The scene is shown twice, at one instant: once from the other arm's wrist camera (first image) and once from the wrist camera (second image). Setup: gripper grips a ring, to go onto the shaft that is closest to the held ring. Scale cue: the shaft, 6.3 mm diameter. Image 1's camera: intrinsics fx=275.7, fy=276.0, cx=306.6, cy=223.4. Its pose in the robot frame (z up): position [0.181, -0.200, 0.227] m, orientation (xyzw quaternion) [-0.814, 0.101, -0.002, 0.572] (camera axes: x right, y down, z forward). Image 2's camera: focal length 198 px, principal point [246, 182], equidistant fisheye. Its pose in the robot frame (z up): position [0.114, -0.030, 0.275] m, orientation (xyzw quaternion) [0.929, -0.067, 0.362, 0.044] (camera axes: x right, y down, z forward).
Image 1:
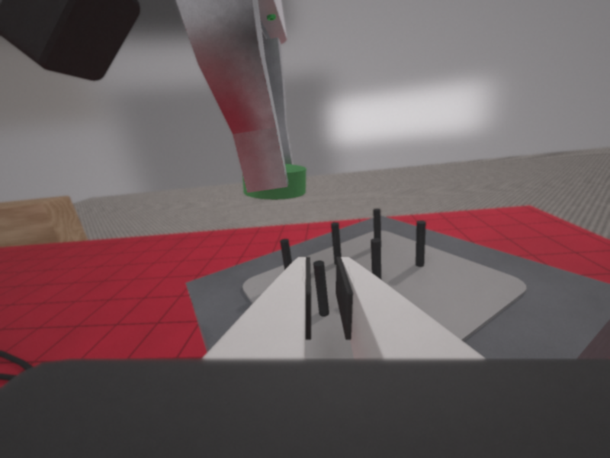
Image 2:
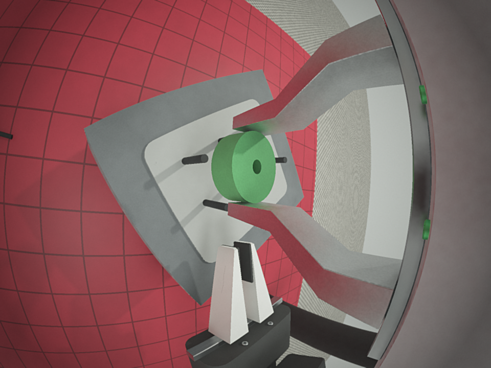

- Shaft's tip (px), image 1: [284, 240]
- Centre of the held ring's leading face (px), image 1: [274, 192]
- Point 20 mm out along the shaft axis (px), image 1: [280, 212]
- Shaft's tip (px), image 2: [204, 158]
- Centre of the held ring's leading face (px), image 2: [236, 167]
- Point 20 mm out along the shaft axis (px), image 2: [221, 156]
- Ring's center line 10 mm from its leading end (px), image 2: [250, 167]
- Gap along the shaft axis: 35.2 mm
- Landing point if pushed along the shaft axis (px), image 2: [204, 168]
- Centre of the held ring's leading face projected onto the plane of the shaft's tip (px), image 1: [283, 244]

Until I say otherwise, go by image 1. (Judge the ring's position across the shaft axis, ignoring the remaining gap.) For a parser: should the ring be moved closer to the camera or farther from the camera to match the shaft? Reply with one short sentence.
It should be moved farther from the camera.

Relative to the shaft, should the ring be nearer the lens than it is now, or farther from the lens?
Farther

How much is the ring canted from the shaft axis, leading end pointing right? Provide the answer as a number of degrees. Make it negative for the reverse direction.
-8
